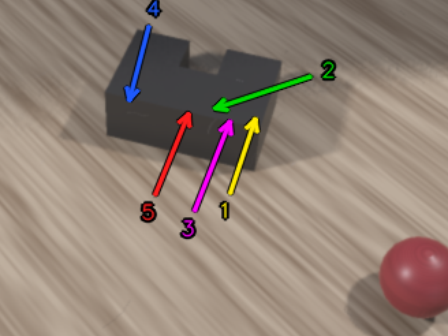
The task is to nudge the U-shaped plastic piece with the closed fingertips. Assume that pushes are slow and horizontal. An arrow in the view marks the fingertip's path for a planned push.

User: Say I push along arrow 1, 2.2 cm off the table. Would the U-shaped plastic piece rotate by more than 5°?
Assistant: Yes.
